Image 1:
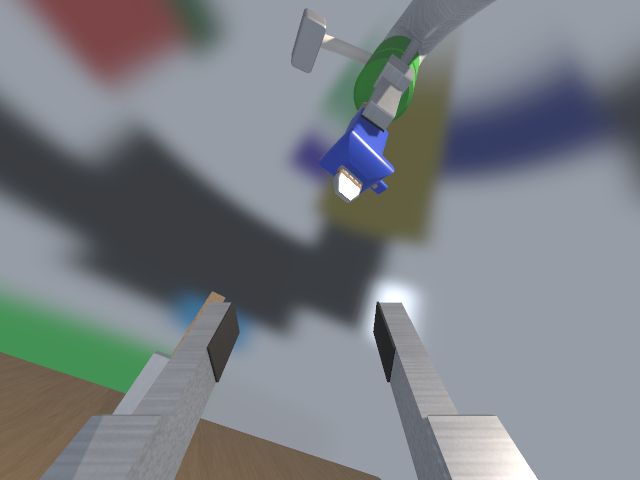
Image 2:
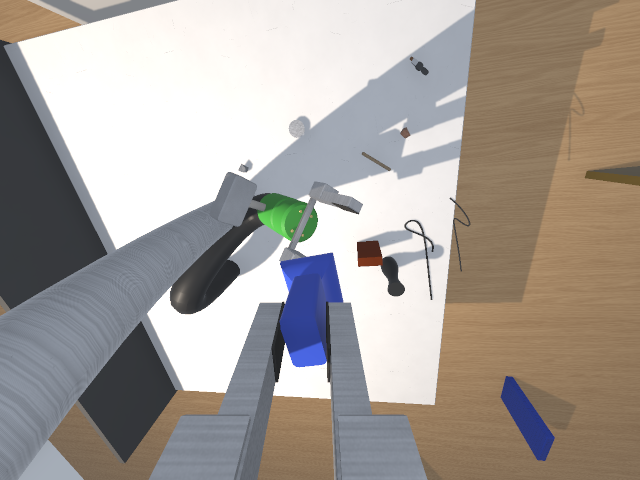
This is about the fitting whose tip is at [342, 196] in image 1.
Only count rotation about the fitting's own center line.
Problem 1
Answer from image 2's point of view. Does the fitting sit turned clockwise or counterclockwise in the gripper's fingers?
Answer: Counterclockwise
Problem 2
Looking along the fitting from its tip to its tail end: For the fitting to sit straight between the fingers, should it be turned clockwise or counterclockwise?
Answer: Counterclockwise
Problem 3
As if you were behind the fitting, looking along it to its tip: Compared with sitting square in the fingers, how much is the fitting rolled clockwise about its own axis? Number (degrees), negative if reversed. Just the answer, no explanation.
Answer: -12
